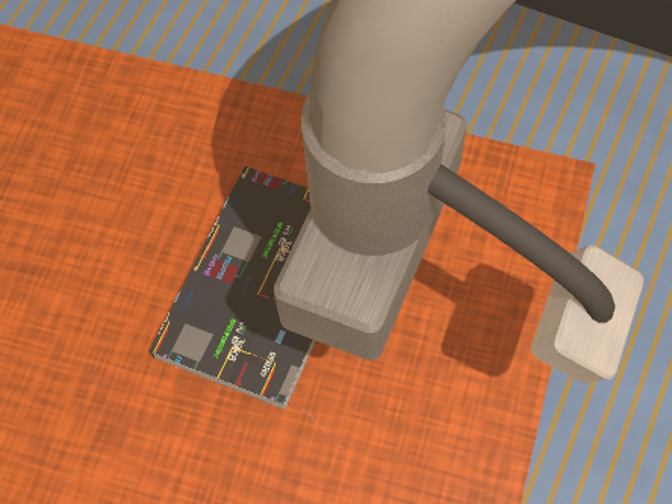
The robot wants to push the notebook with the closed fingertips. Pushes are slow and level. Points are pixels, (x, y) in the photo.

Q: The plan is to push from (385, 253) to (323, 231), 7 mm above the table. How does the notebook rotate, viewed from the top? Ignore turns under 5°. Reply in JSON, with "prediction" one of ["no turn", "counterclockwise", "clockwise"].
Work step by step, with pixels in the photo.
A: In the photo, it goes mostly left.
The center of mass is at (263, 282).
The push's line passes above the center of mass.
Pushing left, above the center of mass, turns it counterclockwise.
Answer: {"prediction": "counterclockwise"}
